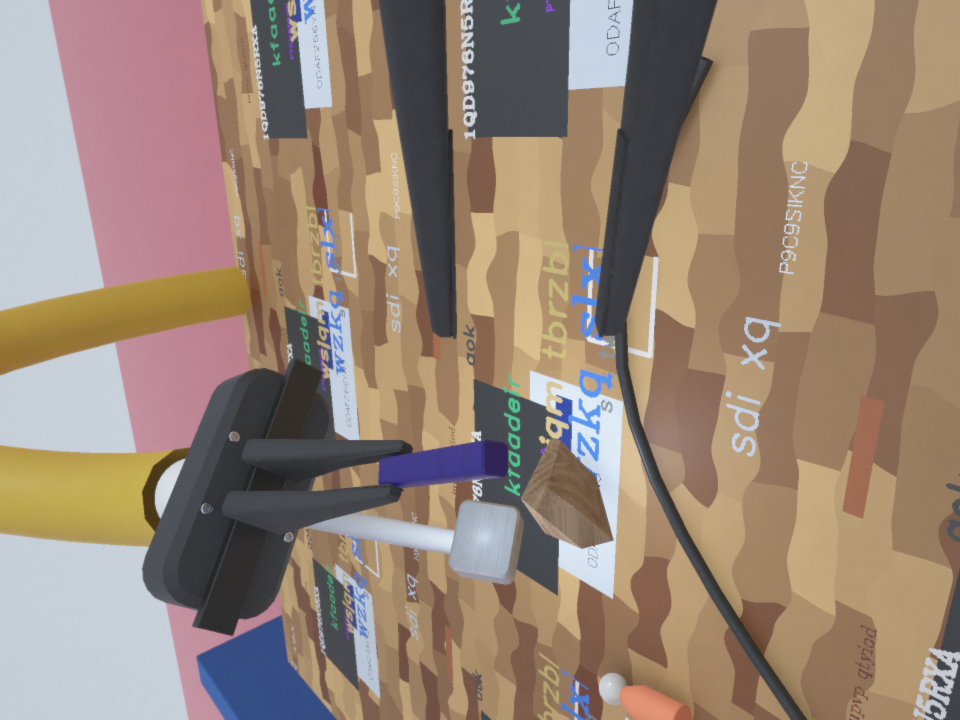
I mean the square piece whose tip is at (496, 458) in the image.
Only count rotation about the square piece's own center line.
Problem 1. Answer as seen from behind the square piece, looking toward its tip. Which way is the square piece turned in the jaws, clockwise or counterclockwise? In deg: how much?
15° clockwise

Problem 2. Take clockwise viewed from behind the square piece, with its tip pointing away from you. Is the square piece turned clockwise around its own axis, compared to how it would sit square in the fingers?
Yes
